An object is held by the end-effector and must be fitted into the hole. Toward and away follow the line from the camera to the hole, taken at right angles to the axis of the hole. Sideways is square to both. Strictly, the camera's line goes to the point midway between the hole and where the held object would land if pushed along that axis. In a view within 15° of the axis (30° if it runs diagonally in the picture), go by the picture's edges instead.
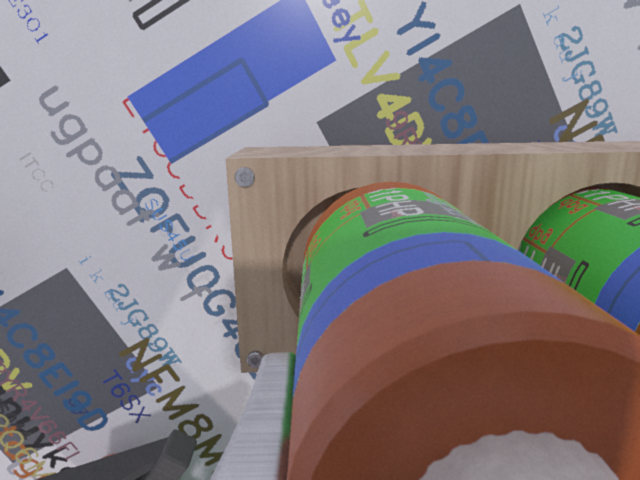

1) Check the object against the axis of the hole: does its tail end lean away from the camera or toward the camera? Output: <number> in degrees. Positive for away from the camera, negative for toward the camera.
0
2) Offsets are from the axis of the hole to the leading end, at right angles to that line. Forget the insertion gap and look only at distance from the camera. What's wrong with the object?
Too close to the camera.
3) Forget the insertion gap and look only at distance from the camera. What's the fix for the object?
Move it away from the camera.
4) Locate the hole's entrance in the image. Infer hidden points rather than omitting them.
(368, 272)
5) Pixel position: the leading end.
(386, 263)
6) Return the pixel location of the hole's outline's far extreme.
(397, 343)
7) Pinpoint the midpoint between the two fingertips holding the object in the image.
(427, 357)
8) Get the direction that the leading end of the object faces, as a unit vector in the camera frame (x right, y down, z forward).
[-0.01, -0.28, 0.96]
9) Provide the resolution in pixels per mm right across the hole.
3.1
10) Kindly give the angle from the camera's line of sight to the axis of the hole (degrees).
22°
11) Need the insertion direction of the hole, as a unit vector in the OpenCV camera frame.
[-0.02, -0.28, 0.96]
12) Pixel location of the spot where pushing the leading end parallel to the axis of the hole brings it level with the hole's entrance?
(381, 252)
